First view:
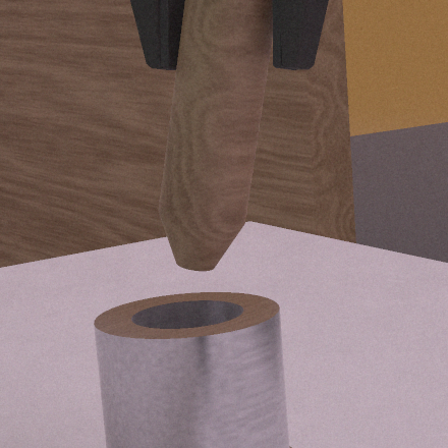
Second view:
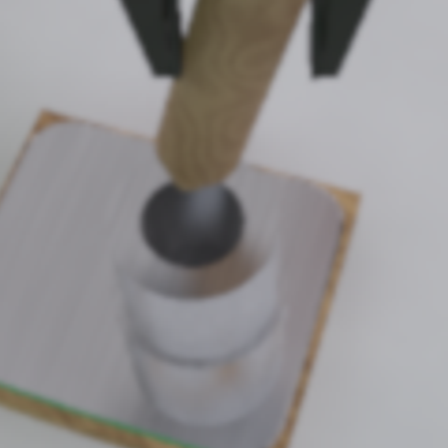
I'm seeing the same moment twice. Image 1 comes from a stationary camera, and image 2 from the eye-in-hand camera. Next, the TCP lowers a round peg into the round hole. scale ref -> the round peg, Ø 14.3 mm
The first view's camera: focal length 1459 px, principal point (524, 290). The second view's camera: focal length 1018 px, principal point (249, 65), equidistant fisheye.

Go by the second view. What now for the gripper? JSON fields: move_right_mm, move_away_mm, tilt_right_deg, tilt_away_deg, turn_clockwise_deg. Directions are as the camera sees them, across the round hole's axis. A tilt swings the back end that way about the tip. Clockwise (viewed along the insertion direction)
{"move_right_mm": -0.1, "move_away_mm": -5.1, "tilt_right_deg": -13, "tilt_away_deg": 1, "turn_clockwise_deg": 0}
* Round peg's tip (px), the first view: (195, 264)
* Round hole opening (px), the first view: (187, 314)
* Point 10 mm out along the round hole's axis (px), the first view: (182, 255)
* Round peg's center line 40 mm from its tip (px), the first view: (227, 29)
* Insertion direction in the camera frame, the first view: [0.03, 0.97, 0.24]
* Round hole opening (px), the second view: (192, 221)
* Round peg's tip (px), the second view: (188, 174)
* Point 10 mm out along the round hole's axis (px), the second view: (189, 191)
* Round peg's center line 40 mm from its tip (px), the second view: (240, 26)
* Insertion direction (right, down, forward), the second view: [0.00, 0.60, 0.80]
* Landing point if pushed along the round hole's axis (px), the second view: (190, 195)
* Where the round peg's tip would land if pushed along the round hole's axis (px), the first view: (198, 306)
